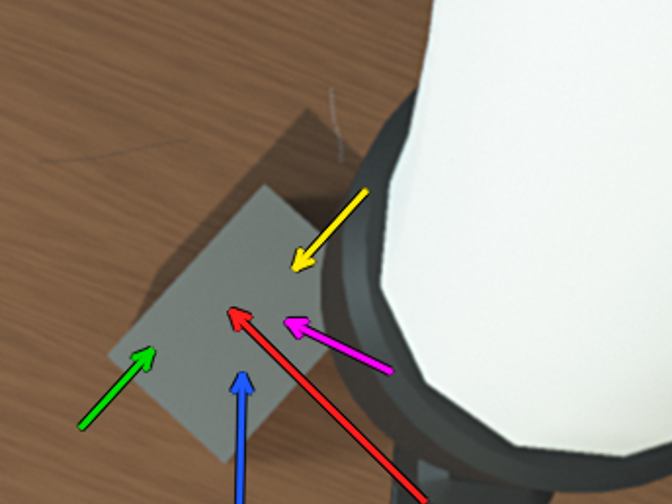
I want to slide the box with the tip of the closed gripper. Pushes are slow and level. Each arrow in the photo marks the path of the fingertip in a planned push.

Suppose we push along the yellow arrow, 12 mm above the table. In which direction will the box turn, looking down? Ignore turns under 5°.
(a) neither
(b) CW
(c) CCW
a
